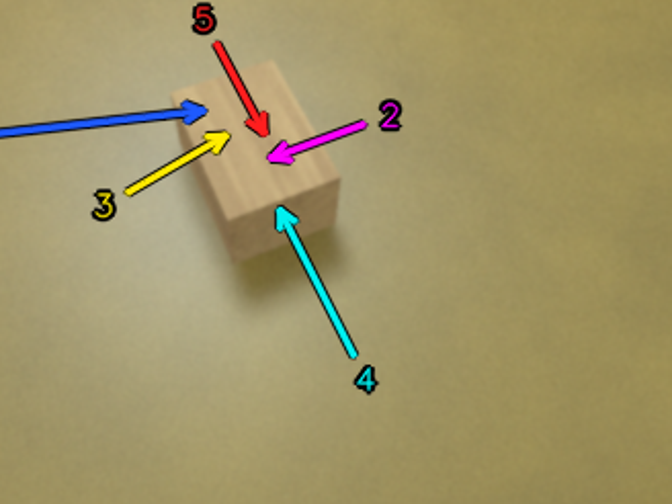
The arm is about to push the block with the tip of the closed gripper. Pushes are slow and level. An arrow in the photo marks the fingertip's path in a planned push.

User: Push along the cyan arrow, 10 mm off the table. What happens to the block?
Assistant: It slides along with almost no turn.
